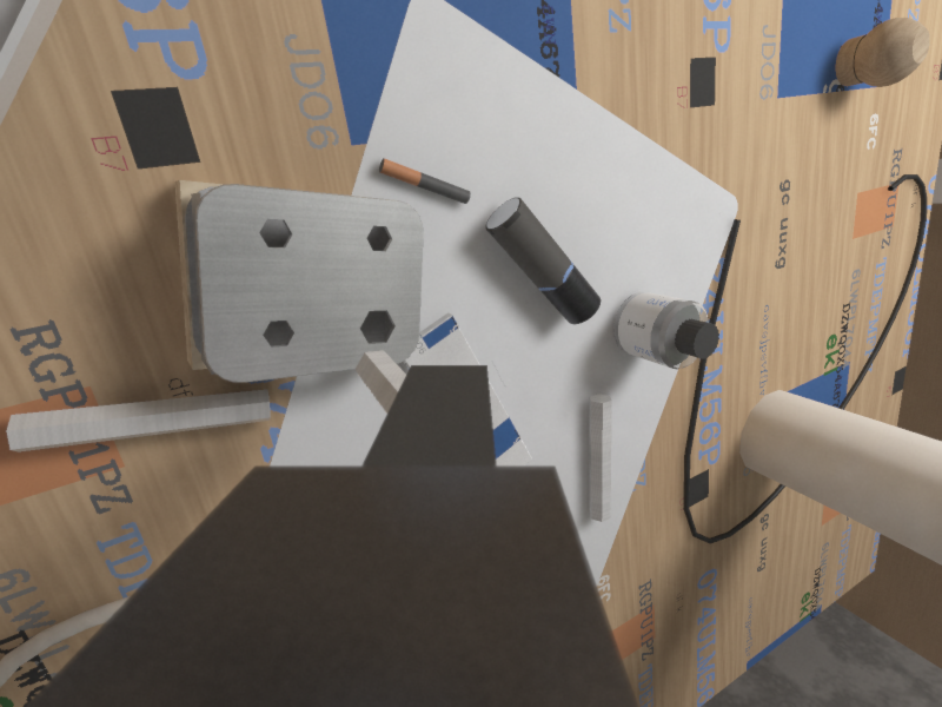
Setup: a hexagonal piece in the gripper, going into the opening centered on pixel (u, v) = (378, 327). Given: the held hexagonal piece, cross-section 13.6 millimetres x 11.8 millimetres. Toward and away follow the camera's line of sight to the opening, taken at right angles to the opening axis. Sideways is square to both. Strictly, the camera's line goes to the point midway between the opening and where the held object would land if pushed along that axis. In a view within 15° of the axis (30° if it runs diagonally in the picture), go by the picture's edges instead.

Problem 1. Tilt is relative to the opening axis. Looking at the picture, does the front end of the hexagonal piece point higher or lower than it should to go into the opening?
higher
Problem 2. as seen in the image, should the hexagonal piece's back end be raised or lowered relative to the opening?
it should be raised.
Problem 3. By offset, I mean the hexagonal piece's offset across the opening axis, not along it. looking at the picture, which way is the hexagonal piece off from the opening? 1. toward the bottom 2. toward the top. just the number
1
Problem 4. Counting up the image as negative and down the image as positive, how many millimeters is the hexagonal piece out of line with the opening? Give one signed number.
+13.8 mm
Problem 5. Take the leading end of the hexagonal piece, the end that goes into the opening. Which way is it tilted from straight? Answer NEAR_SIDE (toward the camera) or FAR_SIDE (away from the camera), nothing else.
FAR_SIDE
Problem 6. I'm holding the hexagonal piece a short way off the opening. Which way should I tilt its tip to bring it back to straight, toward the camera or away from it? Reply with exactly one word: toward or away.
toward
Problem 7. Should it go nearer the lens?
No
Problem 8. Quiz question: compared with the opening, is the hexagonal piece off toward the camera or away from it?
Toward it
